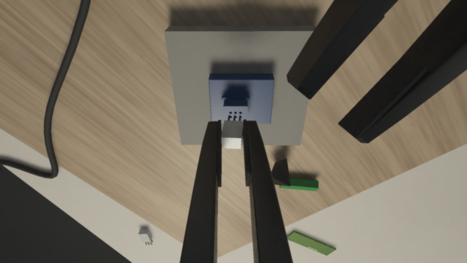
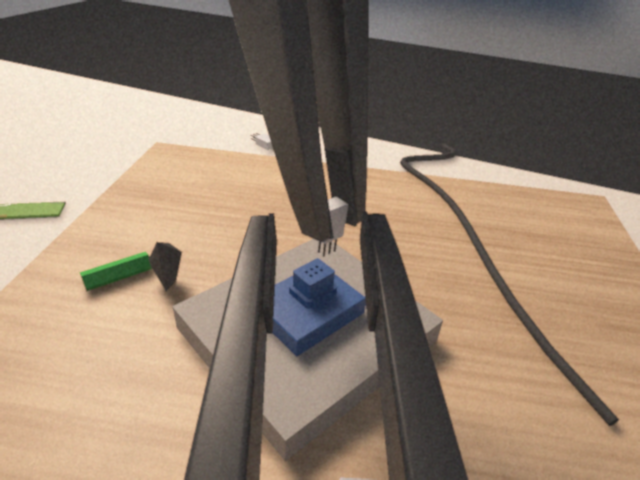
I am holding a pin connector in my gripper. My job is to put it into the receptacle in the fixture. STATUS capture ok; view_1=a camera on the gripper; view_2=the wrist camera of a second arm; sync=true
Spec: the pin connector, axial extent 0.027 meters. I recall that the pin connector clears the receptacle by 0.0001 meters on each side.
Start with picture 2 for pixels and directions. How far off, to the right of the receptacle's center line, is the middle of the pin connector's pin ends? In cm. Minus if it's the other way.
0.6
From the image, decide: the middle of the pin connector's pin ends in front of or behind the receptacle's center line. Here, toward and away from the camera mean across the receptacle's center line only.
in front
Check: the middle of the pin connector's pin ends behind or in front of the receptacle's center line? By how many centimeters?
in front, 0.6 cm
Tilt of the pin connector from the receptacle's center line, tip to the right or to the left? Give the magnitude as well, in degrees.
left, 3°
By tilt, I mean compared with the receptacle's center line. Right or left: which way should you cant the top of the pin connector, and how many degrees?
Left, 3 degrees
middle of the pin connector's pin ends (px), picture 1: (234,118)
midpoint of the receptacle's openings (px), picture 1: (235,114)
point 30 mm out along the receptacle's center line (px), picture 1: (235,139)
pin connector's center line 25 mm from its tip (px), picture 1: (231,141)
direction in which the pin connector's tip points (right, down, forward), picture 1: [0.08, -0.56, 0.82]
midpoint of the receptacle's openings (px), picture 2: (314,271)
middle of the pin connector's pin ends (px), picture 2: (326,251)
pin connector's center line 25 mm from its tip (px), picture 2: (332,207)
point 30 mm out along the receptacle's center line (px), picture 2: (316,223)
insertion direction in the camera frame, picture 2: [-0.05, 0.81, 0.59]
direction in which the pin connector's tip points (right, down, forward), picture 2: [-0.10, 0.82, 0.56]
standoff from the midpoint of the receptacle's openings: 1.7 cm
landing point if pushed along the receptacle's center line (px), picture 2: (324,278)
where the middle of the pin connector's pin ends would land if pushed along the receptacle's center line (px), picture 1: (235,105)
